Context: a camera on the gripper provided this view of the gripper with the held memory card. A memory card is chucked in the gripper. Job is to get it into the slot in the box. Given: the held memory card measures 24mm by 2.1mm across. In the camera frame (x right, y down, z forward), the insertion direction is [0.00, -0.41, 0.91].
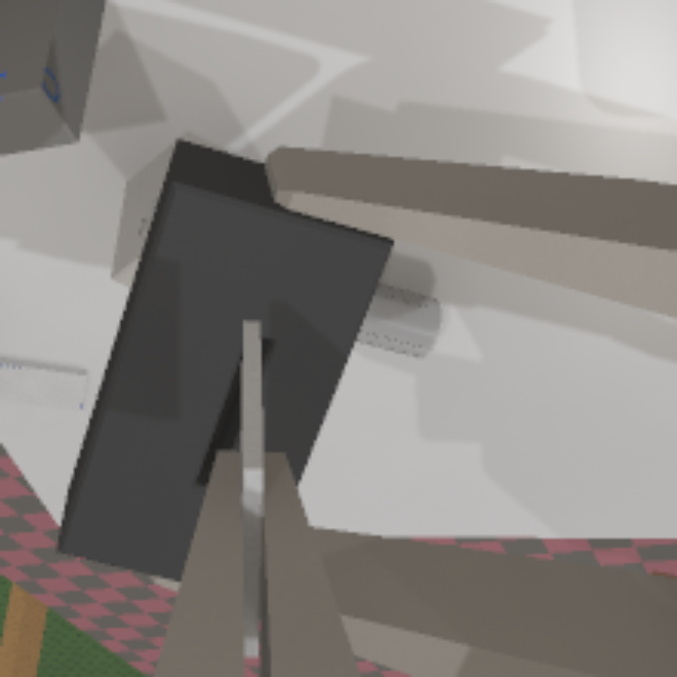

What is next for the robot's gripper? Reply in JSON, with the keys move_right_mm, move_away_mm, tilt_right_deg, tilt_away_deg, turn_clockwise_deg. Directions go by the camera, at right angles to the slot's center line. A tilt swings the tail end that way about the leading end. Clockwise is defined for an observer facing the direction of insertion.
{"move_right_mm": -2.2, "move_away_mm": 9.0, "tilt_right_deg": 0, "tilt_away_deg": 0, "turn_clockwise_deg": 16}
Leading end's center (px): [249, 404]
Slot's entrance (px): [232, 416]
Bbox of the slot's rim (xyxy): [195, 336, 271, 491]
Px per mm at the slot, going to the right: 7.3
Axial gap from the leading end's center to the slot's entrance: 11.3 mm
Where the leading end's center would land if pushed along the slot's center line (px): [249, 359]
